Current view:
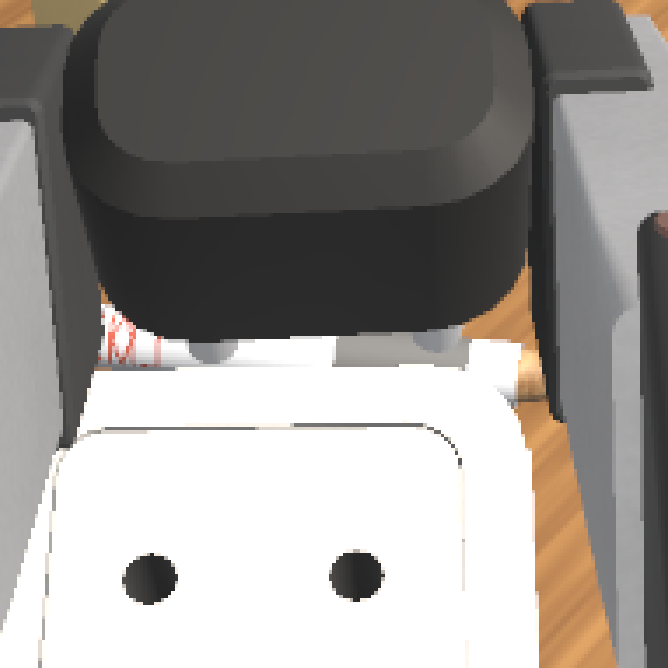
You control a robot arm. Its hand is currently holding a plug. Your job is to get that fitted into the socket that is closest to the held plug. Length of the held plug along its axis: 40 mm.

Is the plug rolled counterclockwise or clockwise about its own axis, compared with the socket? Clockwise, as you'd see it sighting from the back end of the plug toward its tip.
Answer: counterclockwise

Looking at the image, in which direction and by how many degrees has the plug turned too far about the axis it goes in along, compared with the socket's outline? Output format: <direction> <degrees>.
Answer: counterclockwise 2

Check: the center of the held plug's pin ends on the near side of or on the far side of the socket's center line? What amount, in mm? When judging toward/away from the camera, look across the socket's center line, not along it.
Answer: 9.3 mm to the far side

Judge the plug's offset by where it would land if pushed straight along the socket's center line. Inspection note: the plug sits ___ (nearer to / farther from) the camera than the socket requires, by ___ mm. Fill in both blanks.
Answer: Farther from, 9.3 mm

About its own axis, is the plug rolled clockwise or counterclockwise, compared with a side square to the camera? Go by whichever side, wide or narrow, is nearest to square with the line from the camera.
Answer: clockwise
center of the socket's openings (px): (253, 577)
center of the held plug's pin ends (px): (325, 338)
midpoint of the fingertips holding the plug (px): (309, 176)
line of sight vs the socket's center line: 23°
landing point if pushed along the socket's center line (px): (339, 470)
